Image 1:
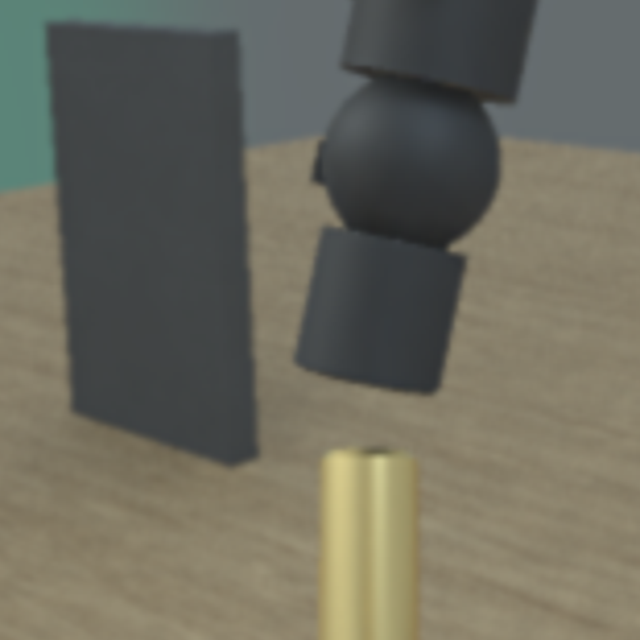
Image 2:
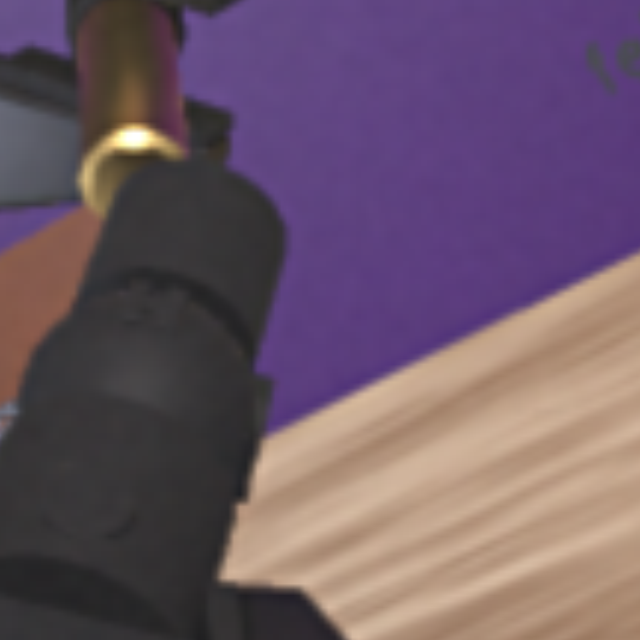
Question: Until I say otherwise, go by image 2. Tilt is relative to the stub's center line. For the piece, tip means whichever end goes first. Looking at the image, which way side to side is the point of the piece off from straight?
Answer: Right
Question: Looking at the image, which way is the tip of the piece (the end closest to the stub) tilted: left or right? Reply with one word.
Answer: right
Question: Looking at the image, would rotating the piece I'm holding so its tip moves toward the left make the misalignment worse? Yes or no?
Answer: No
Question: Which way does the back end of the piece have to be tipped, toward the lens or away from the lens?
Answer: Toward the lens
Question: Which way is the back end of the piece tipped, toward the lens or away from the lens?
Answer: Away from the lens
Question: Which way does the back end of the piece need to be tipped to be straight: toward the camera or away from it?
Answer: The back end needs to be tipped toward the camera.
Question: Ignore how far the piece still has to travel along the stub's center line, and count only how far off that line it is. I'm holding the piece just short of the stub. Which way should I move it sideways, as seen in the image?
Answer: Left.
